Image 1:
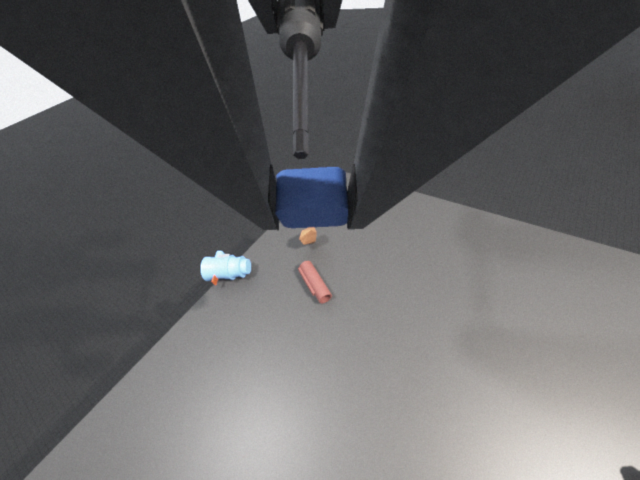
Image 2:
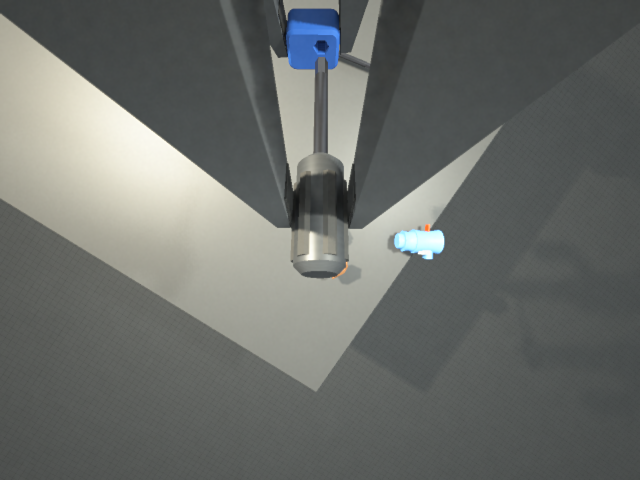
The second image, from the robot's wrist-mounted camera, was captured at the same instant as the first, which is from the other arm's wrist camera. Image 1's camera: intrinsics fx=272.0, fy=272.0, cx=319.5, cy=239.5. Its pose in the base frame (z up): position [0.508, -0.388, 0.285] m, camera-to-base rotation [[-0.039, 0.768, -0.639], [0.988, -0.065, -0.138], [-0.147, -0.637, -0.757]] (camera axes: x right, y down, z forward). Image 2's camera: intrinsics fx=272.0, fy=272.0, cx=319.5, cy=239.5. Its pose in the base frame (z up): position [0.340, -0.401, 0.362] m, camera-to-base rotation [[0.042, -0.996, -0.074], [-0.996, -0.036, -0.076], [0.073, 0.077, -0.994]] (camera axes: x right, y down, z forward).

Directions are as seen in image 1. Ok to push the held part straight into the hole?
Yes. It's lined up and straight, so slide it straight in.
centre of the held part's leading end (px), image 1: [300, 155]
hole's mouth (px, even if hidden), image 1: [301, 177]
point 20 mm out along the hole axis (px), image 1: [301, 132]
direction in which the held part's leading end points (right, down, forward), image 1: [0.02, 0.96, -0.29]
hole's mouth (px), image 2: [321, 47]
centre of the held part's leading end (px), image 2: [321, 61]
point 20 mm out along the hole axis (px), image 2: [320, 78]
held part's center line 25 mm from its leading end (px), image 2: [321, 102]
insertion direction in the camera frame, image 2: [0.01, -0.94, 0.33]
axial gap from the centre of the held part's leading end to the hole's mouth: 9.5 mm
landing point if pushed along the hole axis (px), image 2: [321, 47]
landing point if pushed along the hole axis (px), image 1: [300, 177]
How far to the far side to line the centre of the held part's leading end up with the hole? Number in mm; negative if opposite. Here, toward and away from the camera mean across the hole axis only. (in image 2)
-0.1
